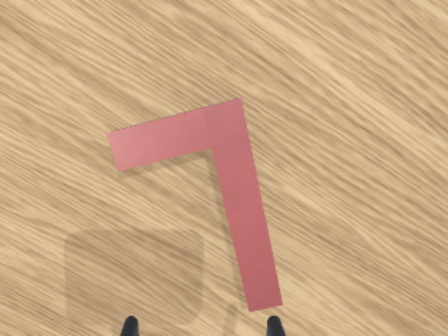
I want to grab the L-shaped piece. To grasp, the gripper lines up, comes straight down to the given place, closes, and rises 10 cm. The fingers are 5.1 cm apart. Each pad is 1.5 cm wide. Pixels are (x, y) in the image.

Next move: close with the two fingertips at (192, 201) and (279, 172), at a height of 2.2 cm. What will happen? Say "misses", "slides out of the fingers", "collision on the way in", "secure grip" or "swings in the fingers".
secure grip
